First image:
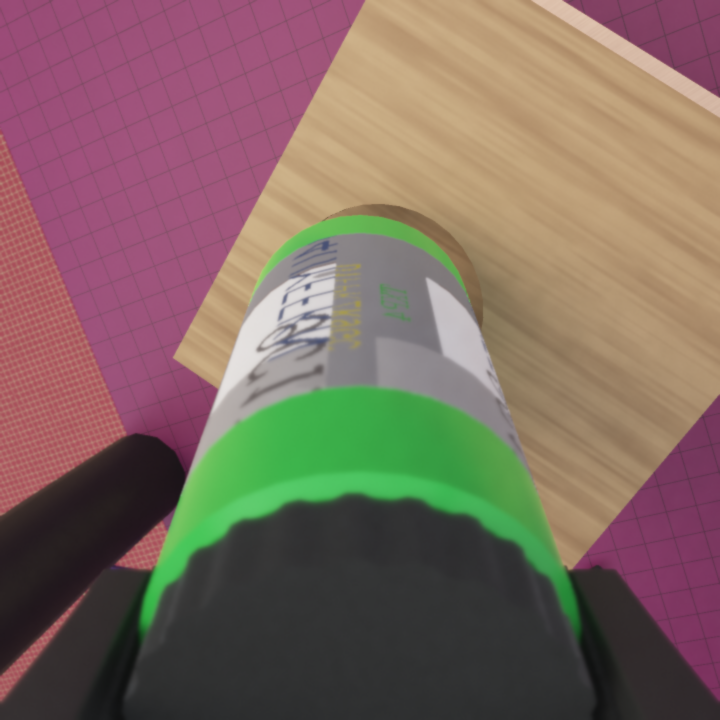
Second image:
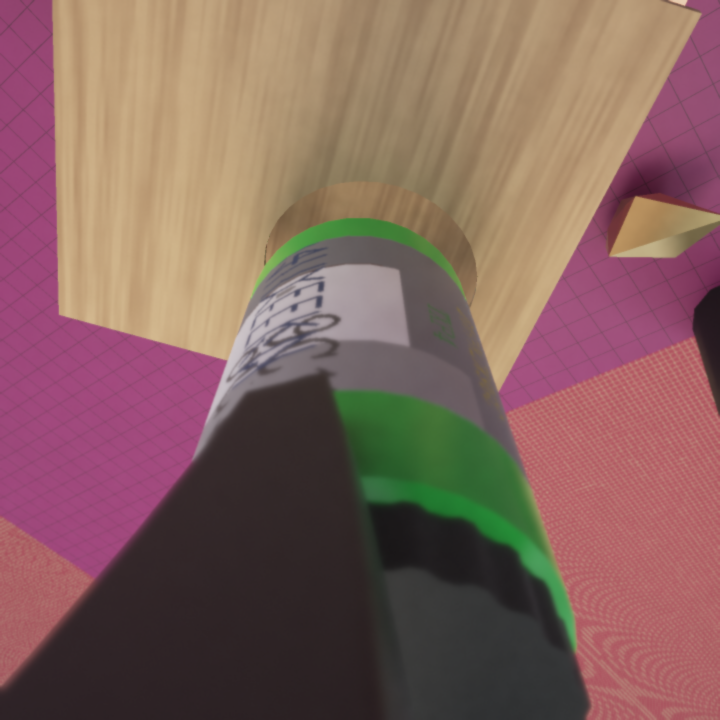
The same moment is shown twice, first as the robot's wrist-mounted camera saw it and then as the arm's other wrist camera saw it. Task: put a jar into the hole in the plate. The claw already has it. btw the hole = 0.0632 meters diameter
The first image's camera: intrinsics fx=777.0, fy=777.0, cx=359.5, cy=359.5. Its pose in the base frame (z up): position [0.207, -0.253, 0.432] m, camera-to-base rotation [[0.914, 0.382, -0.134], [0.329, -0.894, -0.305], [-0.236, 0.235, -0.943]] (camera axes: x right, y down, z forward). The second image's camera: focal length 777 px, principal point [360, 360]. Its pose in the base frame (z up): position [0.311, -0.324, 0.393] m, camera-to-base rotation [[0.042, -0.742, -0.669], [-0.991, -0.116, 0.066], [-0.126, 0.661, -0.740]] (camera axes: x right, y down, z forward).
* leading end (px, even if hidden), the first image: [360, 319]
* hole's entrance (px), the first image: [377, 310]
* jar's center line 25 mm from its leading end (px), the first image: [360, 358]
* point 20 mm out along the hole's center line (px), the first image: [362, 323]
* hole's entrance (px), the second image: [369, 277]
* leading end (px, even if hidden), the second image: [358, 322]
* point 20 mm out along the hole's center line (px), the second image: [360, 319]
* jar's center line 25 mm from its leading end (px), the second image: [358, 360]
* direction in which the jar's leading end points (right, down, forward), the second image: [0.00, -0.43, 0.90]
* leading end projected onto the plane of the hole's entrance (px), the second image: [366, 279]
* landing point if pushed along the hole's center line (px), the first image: [375, 307]

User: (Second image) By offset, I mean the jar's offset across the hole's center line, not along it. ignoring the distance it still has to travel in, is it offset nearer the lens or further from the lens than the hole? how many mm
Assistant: further from the lens, 0.9 mm

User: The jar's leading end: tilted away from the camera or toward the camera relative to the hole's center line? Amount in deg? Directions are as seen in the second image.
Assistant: 17° away

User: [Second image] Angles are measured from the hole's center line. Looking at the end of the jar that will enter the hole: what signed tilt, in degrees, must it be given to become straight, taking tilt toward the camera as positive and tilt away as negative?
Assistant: 17°
